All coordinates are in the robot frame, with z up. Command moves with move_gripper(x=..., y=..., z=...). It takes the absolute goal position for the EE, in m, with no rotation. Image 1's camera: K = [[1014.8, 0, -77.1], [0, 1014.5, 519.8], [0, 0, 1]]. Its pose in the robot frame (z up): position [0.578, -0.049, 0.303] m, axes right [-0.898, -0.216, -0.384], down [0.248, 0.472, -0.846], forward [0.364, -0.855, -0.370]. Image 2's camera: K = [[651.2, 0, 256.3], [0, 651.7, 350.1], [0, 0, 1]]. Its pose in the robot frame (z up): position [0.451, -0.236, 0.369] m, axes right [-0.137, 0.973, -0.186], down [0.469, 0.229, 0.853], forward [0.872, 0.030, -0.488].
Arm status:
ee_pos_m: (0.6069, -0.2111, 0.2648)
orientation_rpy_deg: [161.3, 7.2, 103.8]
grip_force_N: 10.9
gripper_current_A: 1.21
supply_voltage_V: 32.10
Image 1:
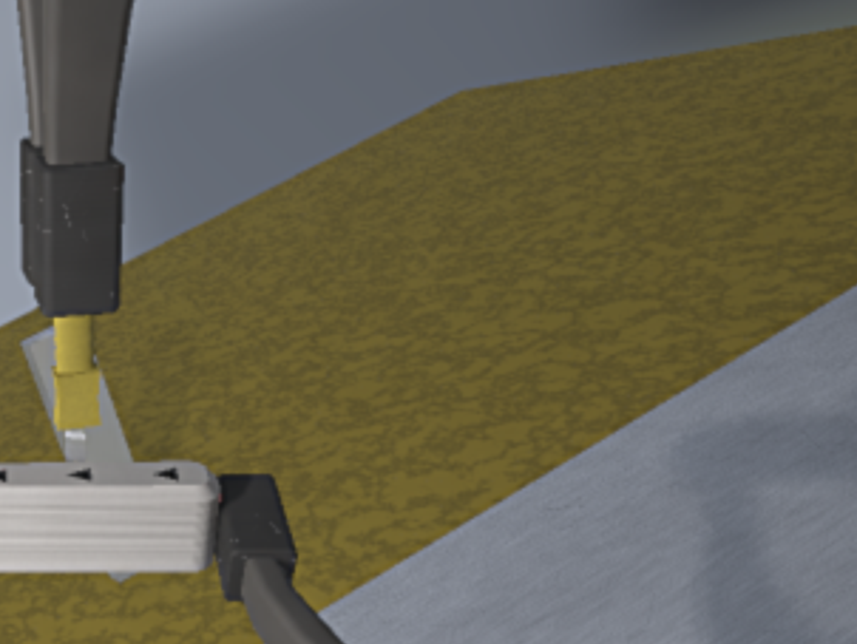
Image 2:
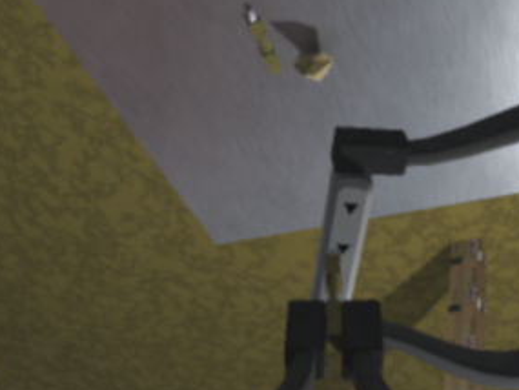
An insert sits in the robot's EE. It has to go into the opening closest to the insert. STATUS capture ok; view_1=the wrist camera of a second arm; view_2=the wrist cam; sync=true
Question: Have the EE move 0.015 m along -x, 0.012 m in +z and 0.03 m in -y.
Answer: move_gripper(x=0.5919, y=-0.2411, z=0.2768)

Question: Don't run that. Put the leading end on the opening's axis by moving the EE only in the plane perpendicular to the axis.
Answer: move_gripper(x=0.6059, y=-0.2080, z=0.2643)
